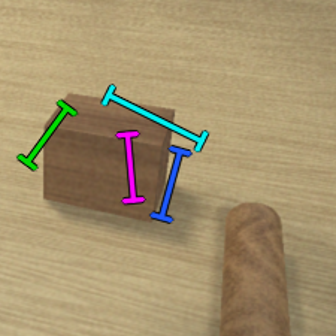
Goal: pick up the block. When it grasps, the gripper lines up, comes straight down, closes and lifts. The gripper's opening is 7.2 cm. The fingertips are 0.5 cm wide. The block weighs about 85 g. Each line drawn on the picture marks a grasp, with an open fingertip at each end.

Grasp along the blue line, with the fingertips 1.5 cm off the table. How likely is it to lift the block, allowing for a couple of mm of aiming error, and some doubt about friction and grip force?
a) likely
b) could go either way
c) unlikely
c
